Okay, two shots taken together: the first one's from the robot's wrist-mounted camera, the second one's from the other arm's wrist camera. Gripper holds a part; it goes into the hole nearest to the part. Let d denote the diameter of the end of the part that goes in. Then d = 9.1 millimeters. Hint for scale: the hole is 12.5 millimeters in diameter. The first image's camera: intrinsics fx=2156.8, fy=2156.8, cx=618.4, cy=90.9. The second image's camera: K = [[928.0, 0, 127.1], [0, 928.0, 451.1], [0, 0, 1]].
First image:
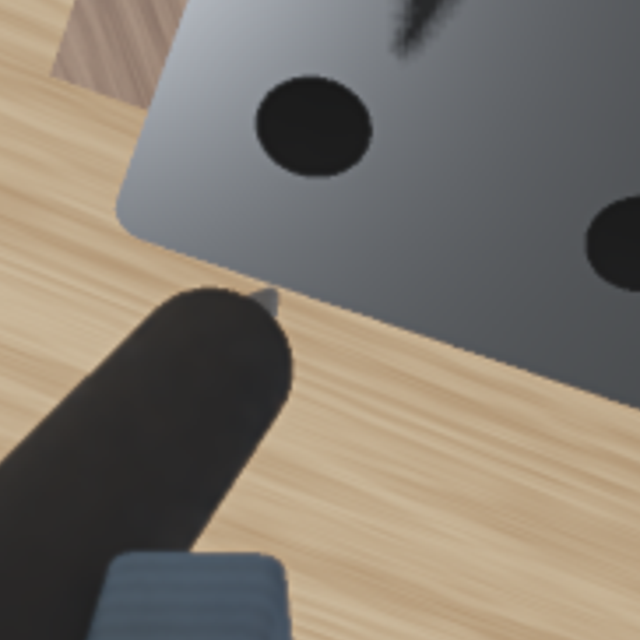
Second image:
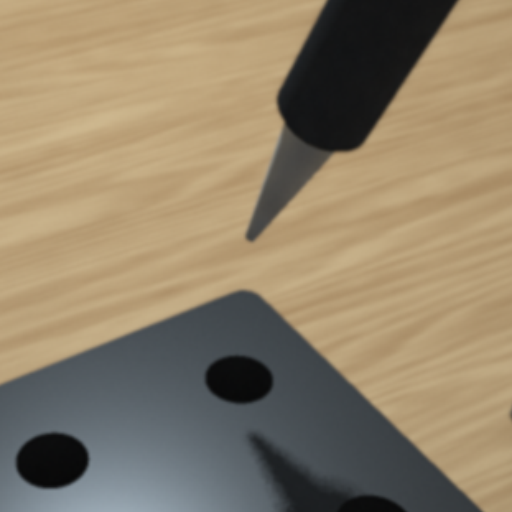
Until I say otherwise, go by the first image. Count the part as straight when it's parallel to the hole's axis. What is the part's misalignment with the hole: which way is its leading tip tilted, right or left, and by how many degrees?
Right, 7 degrees
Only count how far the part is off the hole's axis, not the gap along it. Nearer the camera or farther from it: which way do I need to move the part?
Nearer the camera.
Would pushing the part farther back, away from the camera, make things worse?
Yes
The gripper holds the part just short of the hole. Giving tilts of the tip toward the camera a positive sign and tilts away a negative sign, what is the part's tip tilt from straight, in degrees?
-19°
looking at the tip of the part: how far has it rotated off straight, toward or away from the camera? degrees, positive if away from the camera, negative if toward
+19°
